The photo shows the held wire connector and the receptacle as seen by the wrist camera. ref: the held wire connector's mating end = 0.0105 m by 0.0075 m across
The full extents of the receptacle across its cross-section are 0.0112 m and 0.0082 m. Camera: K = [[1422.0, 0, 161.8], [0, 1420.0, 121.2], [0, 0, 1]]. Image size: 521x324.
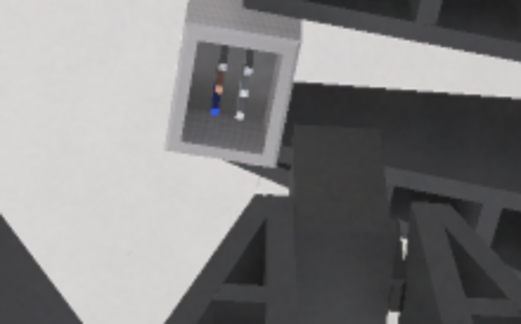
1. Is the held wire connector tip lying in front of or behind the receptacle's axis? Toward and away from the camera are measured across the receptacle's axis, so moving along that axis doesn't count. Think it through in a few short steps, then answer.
Leading end at (332, 176), receptacle at (230, 98)
Gap along the axis ≈ 11.7 mm
Pushed straight in, it lands at (328, 114)
Its miss has a component of 14.7 px away from the viewer
Scale that way ≈ 9.11 px/mm
Offset = 14.7 / 9.11 = 1.6 mm
Answer: Behind

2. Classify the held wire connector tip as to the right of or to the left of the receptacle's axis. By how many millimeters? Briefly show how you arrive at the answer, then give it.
Leading end at (332, 176), receptacle at (230, 98)
Gap along the axis ≈ 11.7 mm
Pushed straight in, it lands at (328, 114)
Its miss has a component of 98.1 px to the right
Scale that way ≈ 10.36 px/mm
Offset = 98.1 / 10.36 = 9.5 mm
Answer: Right, 9.5 mm

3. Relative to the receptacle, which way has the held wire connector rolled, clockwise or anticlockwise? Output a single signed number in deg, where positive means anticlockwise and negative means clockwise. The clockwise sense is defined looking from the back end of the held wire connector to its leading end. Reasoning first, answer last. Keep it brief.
Across its leading end, its midline runs from (290, 174) to (374, 178)
Matched to the receptacle, that would run from (290, 169) to (373, 183)
So it's rolled about 7° anticlockwise
Answer: 7
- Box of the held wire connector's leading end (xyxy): [286, 122, 379, 228]
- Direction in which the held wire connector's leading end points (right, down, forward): [0.08, -0.48, 0.87]
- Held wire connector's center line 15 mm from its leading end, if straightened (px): (337, 271)
